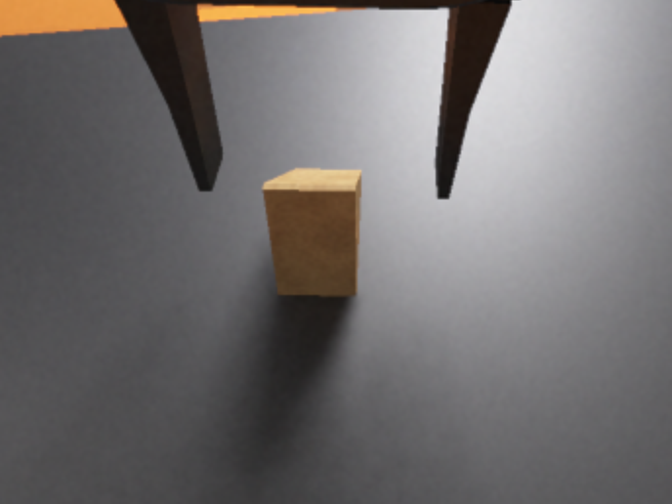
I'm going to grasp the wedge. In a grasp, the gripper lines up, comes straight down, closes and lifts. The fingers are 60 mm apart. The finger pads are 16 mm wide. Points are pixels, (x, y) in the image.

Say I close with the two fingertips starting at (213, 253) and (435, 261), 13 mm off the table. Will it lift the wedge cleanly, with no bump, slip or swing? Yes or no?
Yes
